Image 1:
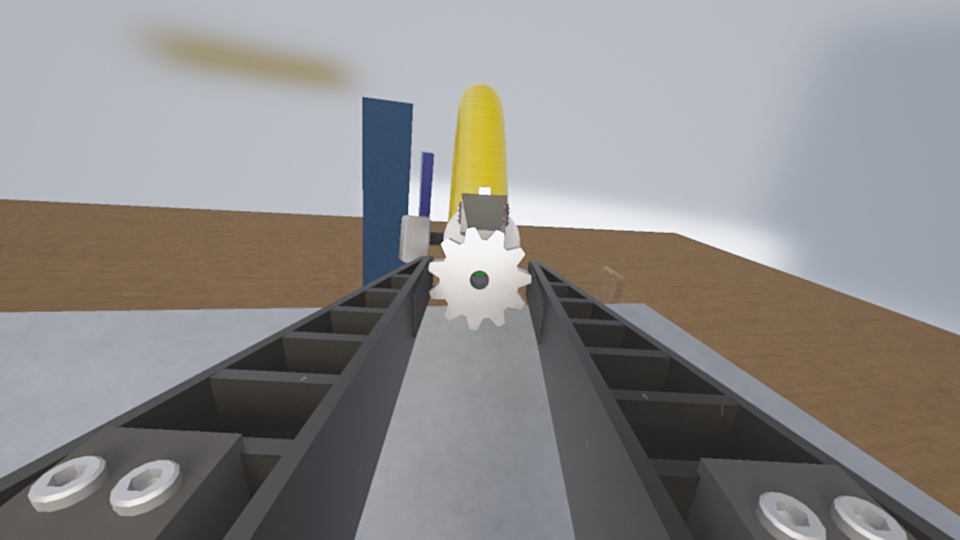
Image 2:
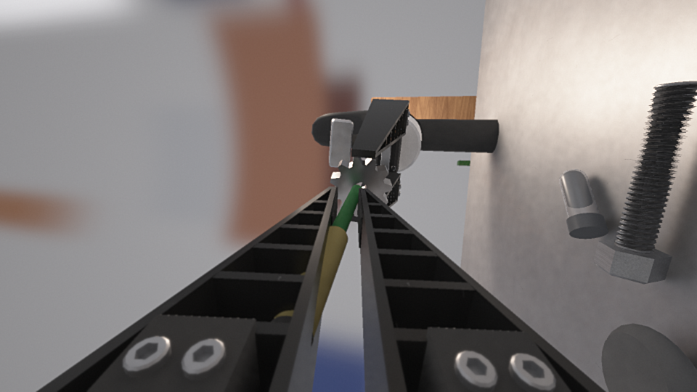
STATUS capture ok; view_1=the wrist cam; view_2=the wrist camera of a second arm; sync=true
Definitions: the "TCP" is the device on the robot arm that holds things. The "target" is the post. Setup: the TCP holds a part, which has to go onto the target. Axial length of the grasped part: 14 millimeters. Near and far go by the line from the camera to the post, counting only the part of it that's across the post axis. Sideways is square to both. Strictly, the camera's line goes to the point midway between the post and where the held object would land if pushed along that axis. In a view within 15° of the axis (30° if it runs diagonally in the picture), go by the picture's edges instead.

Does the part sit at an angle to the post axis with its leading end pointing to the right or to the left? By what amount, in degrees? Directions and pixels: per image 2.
7° right
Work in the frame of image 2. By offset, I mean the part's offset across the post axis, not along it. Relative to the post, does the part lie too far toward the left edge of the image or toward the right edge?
It lies too far toward the right edge.
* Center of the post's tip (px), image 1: (479, 267)
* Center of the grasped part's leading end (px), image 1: (479, 274)
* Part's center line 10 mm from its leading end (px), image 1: (479, 278)
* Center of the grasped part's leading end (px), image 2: (360, 188)
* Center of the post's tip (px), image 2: (356, 190)
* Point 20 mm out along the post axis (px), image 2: (361, 180)
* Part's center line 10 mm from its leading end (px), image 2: (360, 183)
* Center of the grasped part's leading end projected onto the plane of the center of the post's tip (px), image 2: (359, 190)
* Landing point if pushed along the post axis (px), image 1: (479, 272)
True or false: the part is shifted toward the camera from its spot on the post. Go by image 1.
False
